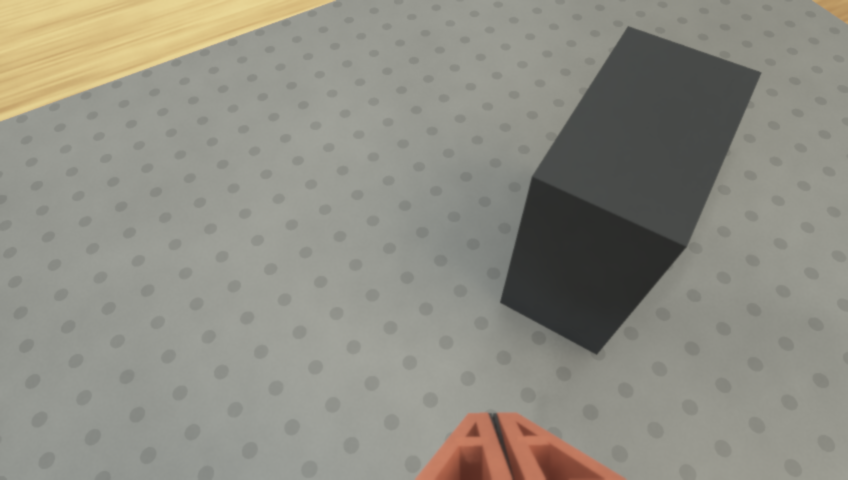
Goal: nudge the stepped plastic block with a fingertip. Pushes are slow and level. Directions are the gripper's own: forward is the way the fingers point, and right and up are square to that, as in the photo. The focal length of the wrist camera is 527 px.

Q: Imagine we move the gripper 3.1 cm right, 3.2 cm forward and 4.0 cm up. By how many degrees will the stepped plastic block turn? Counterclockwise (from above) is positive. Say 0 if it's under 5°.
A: 0
